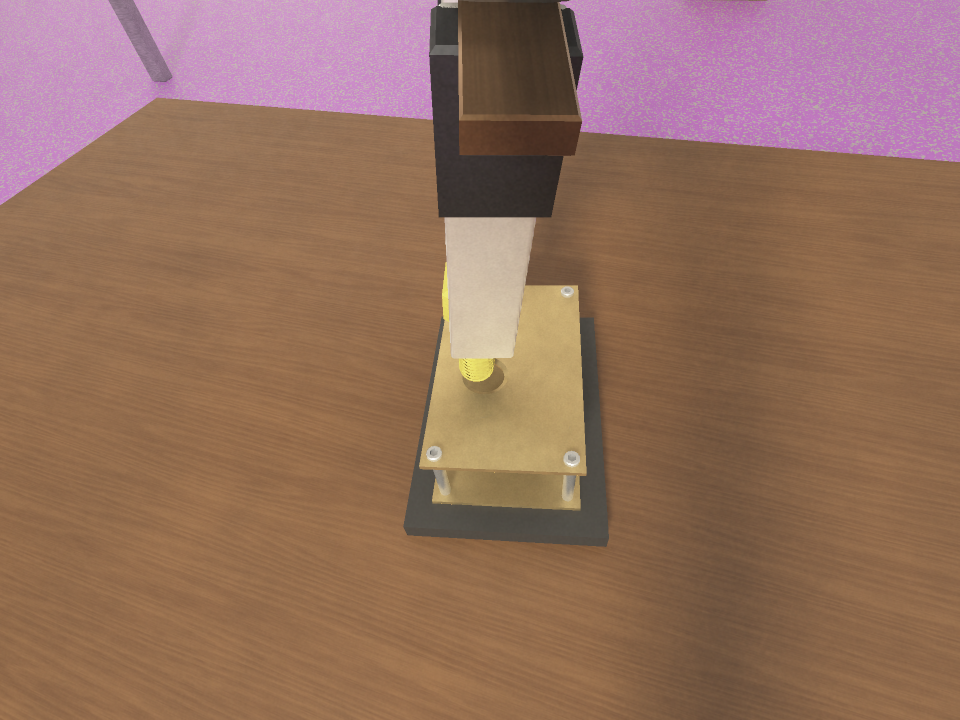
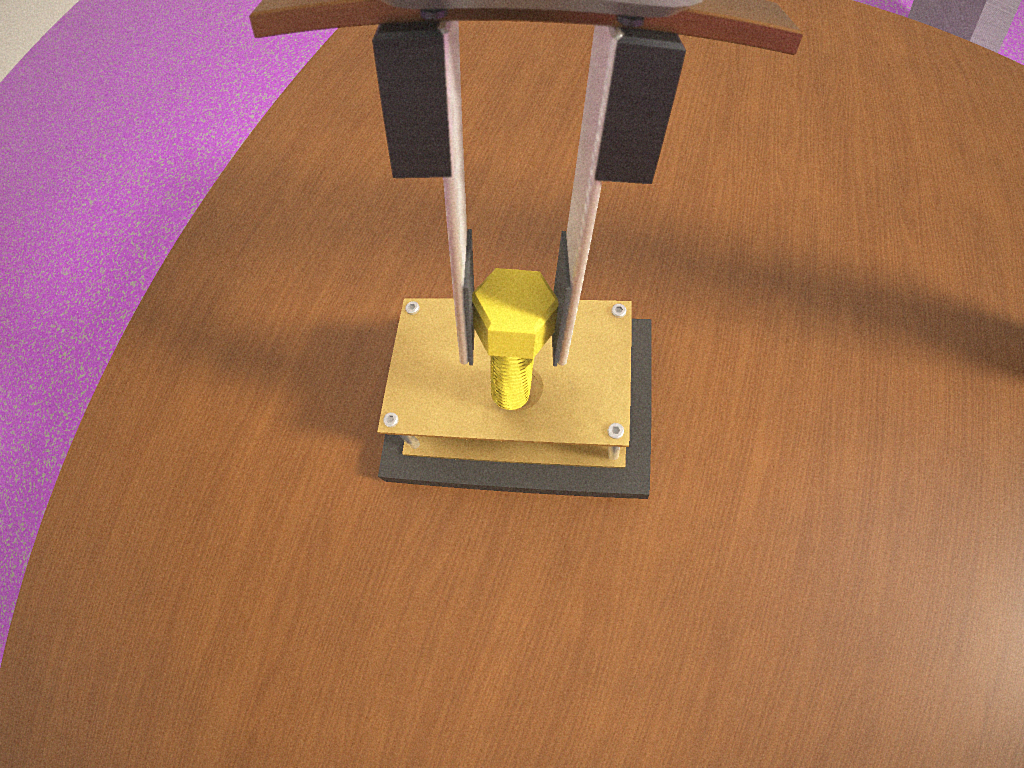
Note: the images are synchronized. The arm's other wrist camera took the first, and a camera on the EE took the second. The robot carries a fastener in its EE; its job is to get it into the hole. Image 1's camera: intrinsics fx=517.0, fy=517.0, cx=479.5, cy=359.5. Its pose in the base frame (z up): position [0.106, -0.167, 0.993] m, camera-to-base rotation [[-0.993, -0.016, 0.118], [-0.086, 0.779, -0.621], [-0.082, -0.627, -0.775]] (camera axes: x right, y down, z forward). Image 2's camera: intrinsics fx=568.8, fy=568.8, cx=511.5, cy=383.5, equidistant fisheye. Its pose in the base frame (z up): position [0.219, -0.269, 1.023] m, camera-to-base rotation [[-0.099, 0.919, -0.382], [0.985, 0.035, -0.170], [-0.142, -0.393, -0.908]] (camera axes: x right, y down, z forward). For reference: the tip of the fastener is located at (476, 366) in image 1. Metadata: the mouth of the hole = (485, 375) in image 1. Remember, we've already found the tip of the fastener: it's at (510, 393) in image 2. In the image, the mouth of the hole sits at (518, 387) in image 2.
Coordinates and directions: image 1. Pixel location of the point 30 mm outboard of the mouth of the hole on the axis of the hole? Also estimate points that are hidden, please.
(479, 330)
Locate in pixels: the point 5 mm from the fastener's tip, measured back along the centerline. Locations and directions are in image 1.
(476, 361)
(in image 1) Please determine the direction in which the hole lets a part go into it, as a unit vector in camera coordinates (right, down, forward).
[0.08, 0.63, 0.77]
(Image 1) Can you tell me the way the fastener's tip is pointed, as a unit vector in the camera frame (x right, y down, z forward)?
[-0.03, 0.49, 0.87]
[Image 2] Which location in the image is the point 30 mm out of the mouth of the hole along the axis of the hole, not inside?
(507, 355)
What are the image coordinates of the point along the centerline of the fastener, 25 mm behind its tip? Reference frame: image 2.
(511, 360)
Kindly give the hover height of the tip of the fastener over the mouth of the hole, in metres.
0.003 m
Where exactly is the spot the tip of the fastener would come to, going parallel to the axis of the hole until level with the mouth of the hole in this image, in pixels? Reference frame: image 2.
(511, 396)
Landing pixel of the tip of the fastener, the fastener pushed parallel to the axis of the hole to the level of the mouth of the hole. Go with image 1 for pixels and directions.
(477, 370)
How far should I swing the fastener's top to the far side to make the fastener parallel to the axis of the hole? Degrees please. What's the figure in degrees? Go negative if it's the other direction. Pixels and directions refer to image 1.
10.2
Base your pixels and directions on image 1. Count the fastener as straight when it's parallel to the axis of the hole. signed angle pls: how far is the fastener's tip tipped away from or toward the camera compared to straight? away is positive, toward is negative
+10.2°
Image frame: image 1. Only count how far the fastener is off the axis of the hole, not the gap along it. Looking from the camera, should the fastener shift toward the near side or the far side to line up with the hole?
Near side
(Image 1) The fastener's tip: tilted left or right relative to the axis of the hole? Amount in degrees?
left, 5.1°
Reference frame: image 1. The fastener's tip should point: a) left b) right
b
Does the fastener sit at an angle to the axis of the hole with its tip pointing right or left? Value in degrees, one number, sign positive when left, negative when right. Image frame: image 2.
11.1
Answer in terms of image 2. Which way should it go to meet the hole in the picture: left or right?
Right
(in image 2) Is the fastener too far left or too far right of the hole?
left
